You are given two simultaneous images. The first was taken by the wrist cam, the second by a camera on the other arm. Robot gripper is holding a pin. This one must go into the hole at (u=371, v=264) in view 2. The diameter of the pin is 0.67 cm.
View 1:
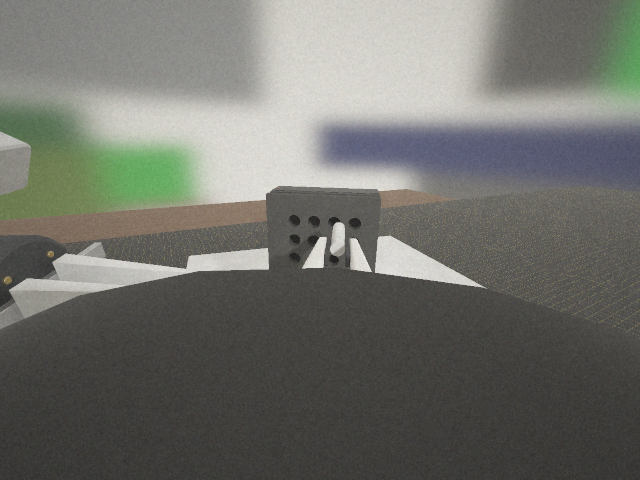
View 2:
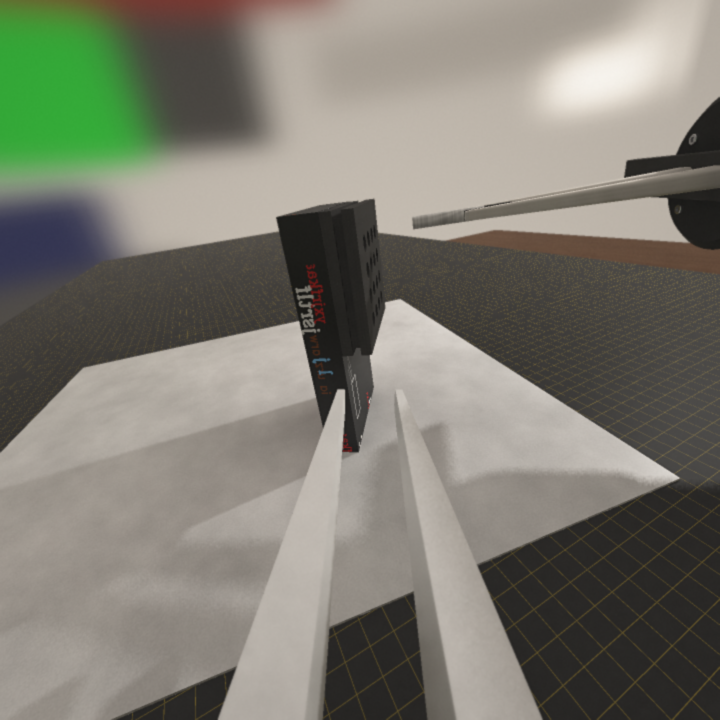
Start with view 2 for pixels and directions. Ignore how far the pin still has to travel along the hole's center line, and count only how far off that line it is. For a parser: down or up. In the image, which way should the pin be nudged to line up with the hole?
down
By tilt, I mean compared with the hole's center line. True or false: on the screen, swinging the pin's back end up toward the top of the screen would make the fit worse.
True
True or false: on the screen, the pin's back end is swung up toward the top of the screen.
True
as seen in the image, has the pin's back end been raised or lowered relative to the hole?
it's been raised.
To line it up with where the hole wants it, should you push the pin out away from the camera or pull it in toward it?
Pull in
